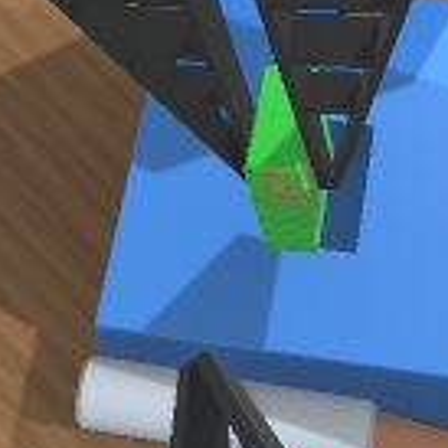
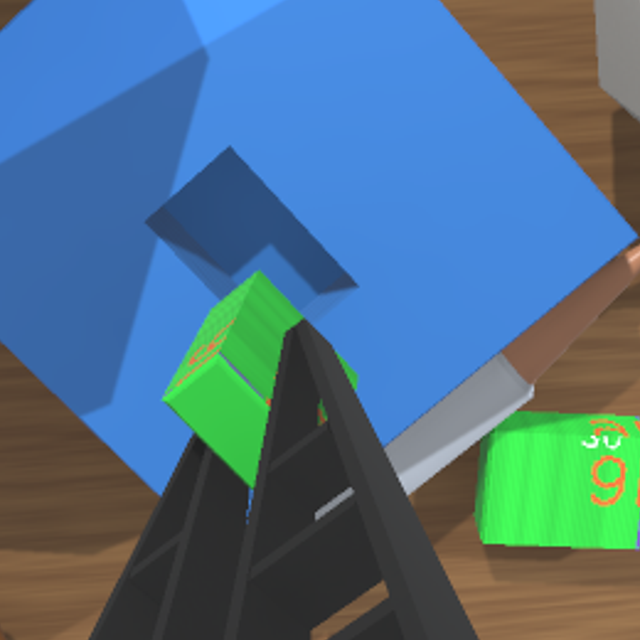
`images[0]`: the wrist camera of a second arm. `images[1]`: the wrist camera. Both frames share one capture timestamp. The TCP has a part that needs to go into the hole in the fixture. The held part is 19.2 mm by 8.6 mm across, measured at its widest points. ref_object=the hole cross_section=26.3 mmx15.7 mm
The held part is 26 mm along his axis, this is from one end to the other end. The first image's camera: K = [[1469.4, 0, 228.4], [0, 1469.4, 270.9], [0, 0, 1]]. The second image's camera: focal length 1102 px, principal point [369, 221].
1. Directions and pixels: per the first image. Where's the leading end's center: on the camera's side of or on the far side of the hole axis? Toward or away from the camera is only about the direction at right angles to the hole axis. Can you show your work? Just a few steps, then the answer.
The first image: leading end at [300, 203], hole at [321, 182]
The second image: leading end at [285, 340], hole at [253, 254]
Let g be the gap along the axis, d the offset away from the first image's camera, and s the offset to the right in the first image
s ≈ -3.4 mm
In the first image it looks -3.7 mm out along the axis: 0.5 g + 0.87 d + 0.01 s = -3.7
In the second image it looks 9.8 mm out along the axis: 0.26 g - 0.45 d - 0.85 s = 9.8
Solving: g = 9.7 mm, d = -9.8 mm
Answer: camera's side

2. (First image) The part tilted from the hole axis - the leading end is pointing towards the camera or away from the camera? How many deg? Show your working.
Leading end at [300, 203]
20 mm back along its center line: [285, 138]
If it were straight, that would be at [303, 141]
The difference has a component of 2.2 px away from the camera
At about 5.44 px/mm, that's 2.2 / 5.44 = 0.4 mm
Its back end leans asin(0.4 / 20) = 1° that way, so its leading end points towards the camera
Answer: 1° towards

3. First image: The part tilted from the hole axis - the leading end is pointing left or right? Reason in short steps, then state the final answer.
Leading end at [300, 203]
20 mm back along its center line: [285, 138]
If it were straight, that would be at [303, 141]
The difference has a component of 18.2 px left
At about 6.36 px/mm, that's 18.2 / 6.36 = 2.9 mm
Its back end leans asin(2.9 / 20) = 8° that way, so its leading end points right
Answer: right
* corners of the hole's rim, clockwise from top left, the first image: [288, 114], [374, 125], [356, 253], [266, 241]
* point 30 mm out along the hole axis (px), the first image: [328, 88]
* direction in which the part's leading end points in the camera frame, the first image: [0.16, 0.47, 0.87]
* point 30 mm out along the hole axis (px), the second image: [234, 323]
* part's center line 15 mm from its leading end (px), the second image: [266, 393]
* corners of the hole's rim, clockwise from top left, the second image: [144, 221], [229, 145], [359, 286], [275, 358]
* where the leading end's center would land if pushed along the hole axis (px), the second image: [288, 317]
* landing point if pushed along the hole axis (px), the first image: [299, 229]

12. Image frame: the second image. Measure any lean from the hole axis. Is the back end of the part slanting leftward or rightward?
It slants leftward.

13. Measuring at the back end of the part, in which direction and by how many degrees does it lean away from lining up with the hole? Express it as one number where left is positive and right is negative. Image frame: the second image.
+5°
